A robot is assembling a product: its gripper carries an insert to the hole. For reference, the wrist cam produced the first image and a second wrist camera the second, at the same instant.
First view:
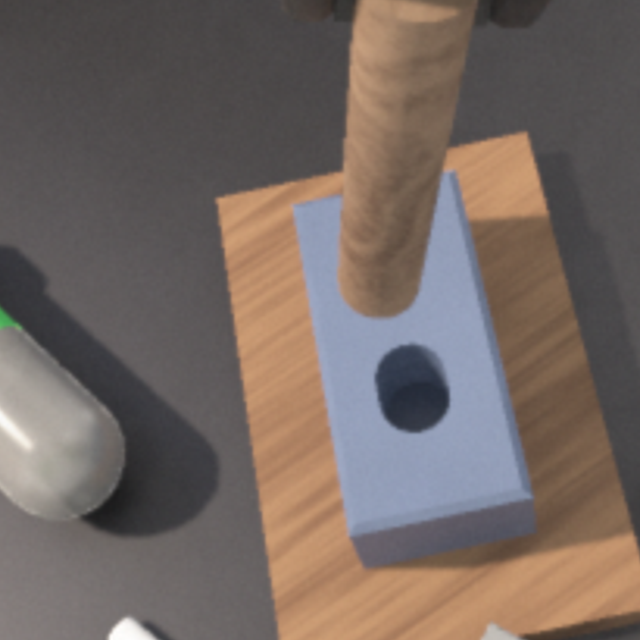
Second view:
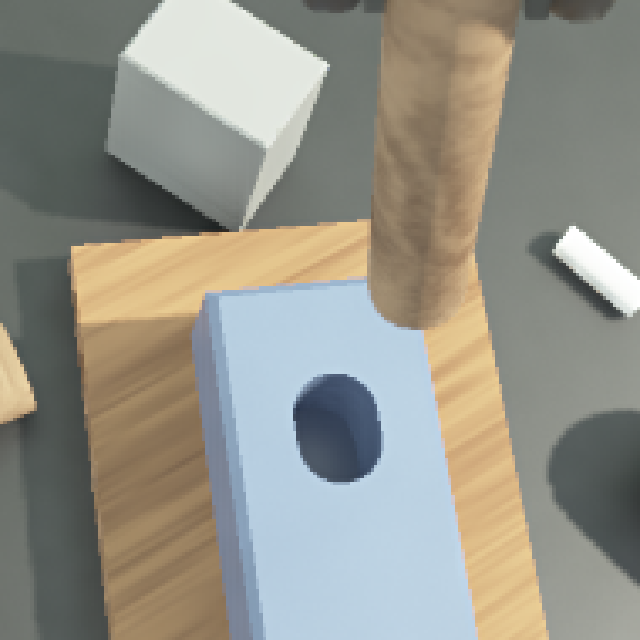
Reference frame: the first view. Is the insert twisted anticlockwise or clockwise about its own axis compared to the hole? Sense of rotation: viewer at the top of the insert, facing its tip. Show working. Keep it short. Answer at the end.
Across its tip, its midline runs from (337,265) to (420,268)
Matched to the hole, that would run from (338,272) to (419,260)
So it's rolled about 11° clockwise
Answer: clockwise

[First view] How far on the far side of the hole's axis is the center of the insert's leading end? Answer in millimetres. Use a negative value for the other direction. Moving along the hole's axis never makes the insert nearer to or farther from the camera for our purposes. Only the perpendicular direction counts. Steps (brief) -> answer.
The first view: tip at (379,266), hole at (412,387)
The second view: tip at (417,268), hole at (338,427)
Let g be the gap along the axis, d the offset away from the first view's camera, and s the offset to the right in the first view
s ≈ -0.3 mm
In the first view it looks 19.5 mm out along the axis: 0.36 g + 0.93 d = 19.5
In the second view it looks 23.0 mm out along the axis: 0.31 g - 0.68 d - 0.66 s = 23.0
Solving: g = 64.7 mm, d = -4.1 mm
Answer: -4.1

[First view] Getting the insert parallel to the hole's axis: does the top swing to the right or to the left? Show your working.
Tip at (379,266)
50 mm back along its center line: (398,118)
If it were straight, that would be at (336,101)
The difference has a component of 55.9 px to the right
At about 7.75 px/mm, that's 55.9 / 7.75 = 7.2 mm
Its top leans asin(7.2 / 50) = 8° that way, so its tip points to the left
Answer: left

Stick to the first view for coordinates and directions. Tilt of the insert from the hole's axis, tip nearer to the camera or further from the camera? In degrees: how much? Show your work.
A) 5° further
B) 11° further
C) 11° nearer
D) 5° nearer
Tip at (379,266)
50 mm back along its center line: (398,118)
If it were straight, that would be at (336,101)
The difference has a component of 29.4 px nearer to the camera
At about 6.62 px/mm, that's 29.4 / 6.62 = 4.4 mm
Its top leans asin(4.4 / 50) = 5° that way, so its tip points further from the camera
Answer: A
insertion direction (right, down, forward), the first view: [0.11, 0.49, 0.86]
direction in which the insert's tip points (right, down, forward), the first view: [-0.05, 0.45, 0.89]
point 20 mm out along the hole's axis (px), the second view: (360,393)
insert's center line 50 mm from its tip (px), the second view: (440,83)
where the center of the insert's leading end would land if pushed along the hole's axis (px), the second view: (334,402)
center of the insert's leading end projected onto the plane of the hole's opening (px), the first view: (416,407)
